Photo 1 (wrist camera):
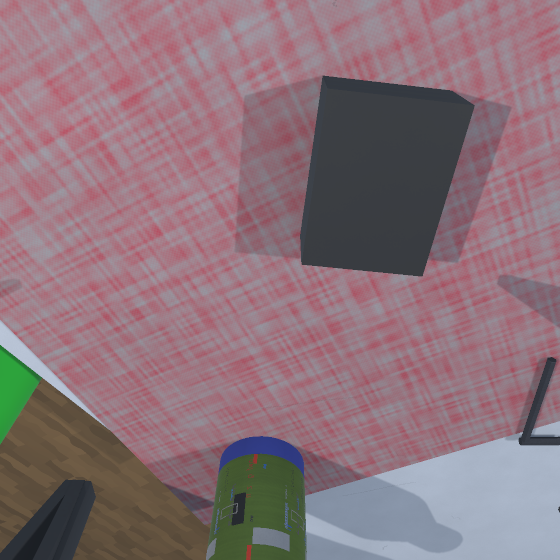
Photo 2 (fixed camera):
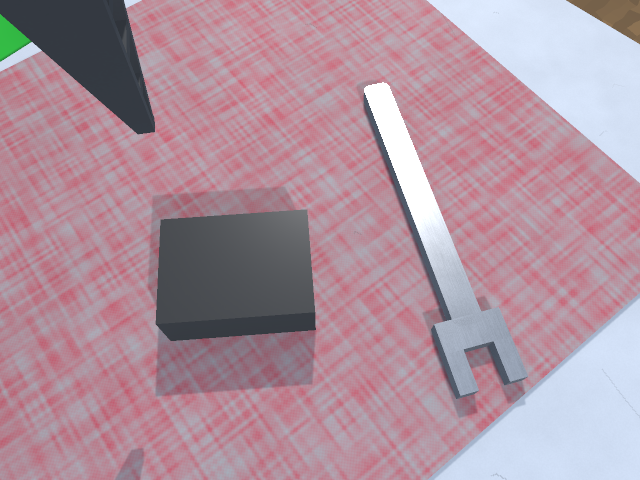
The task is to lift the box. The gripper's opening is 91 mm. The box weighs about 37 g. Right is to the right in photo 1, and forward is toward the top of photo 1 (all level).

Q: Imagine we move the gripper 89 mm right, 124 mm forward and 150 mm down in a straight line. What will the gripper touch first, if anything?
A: Nothing
